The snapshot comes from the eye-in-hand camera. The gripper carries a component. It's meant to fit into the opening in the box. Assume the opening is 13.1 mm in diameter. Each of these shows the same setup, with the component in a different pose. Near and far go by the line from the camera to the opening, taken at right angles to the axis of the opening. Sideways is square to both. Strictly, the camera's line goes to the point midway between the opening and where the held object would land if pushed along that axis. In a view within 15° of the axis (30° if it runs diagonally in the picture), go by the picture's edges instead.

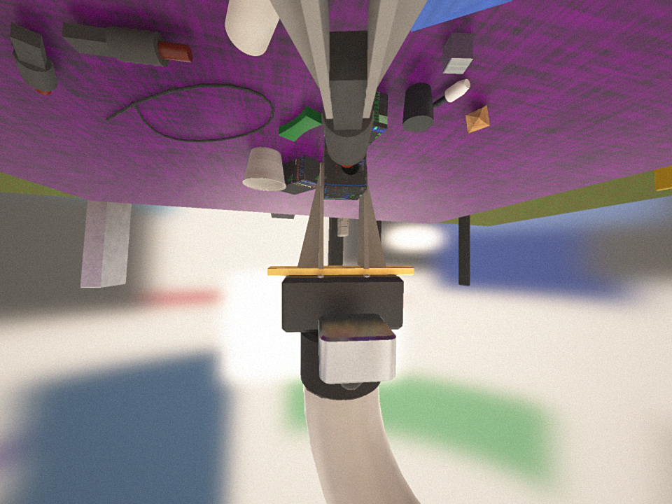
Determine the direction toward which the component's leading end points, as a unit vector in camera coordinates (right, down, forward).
[0.04, -0.01, 1.00]

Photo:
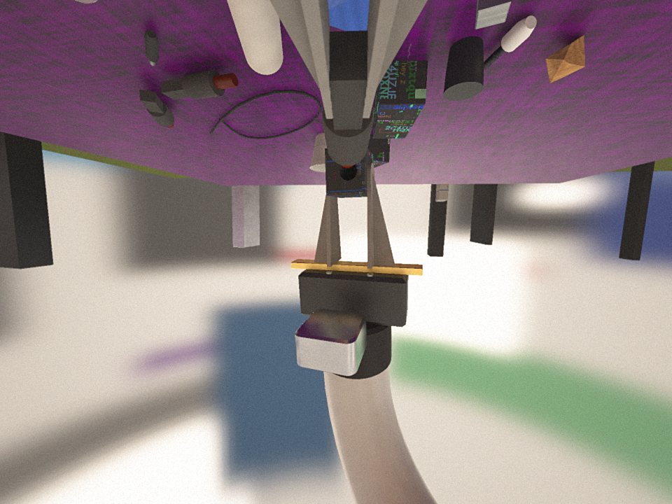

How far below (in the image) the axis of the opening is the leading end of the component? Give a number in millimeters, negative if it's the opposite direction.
-4.8

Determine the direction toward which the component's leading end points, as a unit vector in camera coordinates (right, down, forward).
[0.04, -0.01, 1.00]

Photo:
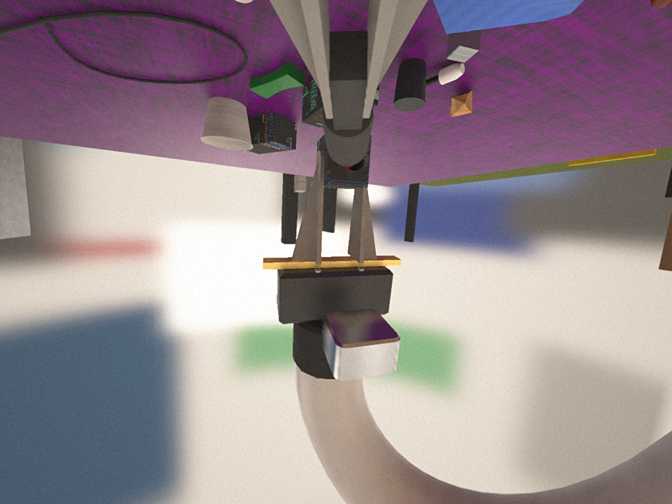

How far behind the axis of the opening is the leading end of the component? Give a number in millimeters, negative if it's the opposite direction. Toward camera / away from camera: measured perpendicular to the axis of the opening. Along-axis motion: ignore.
-5.7

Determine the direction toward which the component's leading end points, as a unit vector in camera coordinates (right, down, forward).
[0.04, -0.01, 1.00]

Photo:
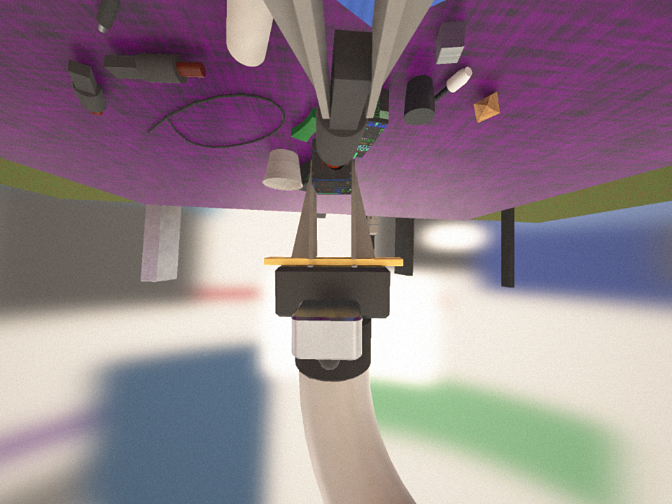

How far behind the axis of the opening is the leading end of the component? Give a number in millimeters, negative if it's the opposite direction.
-6.7

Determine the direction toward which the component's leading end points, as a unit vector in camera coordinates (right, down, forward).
[-0.08, 0.00, 1.00]

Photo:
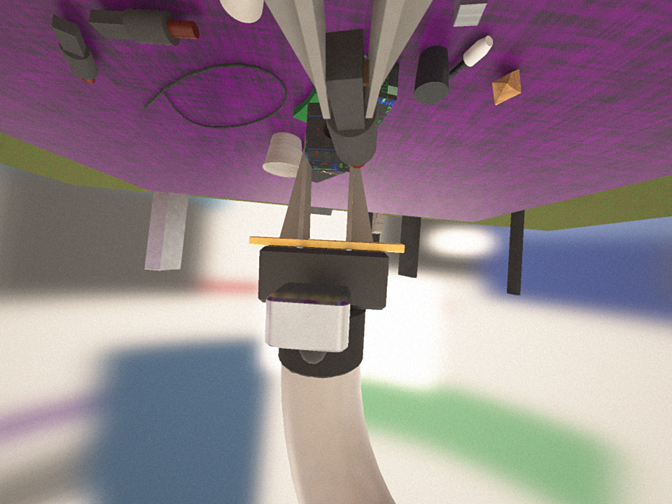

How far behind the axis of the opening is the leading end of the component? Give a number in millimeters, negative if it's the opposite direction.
-21.7

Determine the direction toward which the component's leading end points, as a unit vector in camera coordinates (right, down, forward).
[0.13, 0.00, 0.99]

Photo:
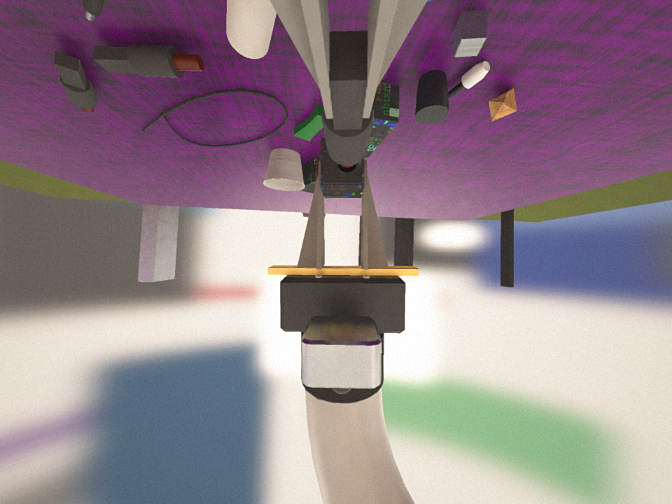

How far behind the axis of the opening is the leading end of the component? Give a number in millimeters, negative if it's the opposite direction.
0.0

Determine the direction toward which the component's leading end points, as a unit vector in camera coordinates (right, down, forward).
[0.04, -0.01, 1.00]
